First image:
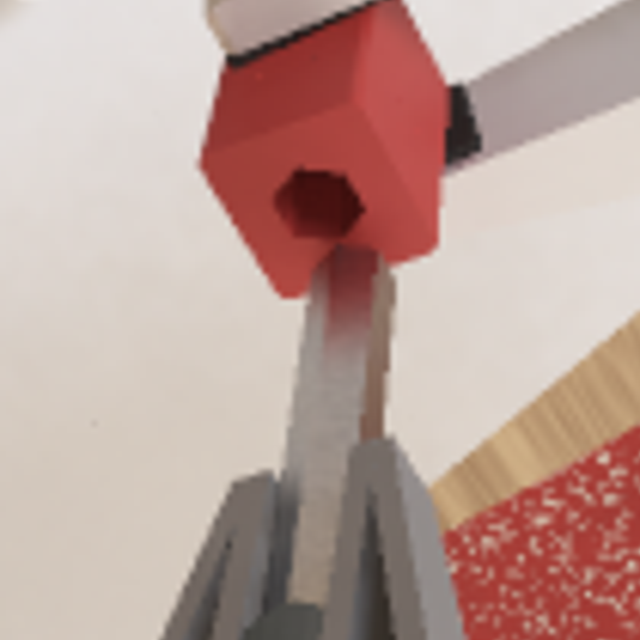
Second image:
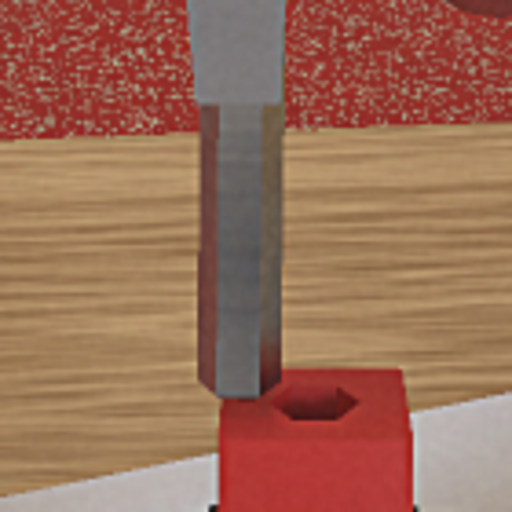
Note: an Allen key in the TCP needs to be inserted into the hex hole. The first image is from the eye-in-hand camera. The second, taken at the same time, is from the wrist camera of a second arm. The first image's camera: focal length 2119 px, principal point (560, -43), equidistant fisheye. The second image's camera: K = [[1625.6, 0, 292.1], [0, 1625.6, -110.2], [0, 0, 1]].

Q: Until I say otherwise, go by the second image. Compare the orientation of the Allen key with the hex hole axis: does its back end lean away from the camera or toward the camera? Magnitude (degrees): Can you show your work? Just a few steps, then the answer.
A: Tip at (239, 386)
20 mm back along its center line: (241, 160)
If it were straight, that would be at (238, 160)
The difference has a component of 0.6 px toward the camera
At about 3.29 px/mm, that's 0.6 / 3.29 = 0.2 mm
Its back end leans asin(0.2 / 20) = 1° that way, so its tip points away from the camera
So: 1° toward
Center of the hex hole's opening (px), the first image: (318, 205)
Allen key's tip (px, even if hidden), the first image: (354, 273)
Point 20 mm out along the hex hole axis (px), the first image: (294, 360)
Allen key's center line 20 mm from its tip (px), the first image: (335, 430)
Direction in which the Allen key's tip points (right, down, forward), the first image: [-0.01, -0.47, 0.88]
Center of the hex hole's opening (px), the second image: (314, 402)
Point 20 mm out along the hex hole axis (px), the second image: (315, 177)
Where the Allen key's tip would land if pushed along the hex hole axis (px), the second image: (239, 403)
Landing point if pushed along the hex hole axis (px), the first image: (356, 262)
